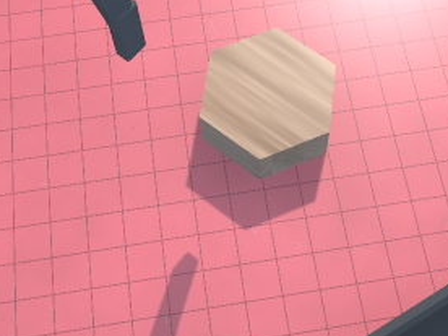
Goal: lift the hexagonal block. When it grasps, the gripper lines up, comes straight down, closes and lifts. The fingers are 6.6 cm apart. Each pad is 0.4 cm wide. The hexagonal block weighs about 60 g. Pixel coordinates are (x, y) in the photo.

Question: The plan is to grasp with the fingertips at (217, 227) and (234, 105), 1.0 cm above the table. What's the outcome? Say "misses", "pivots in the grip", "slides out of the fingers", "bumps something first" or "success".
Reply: bumps something first
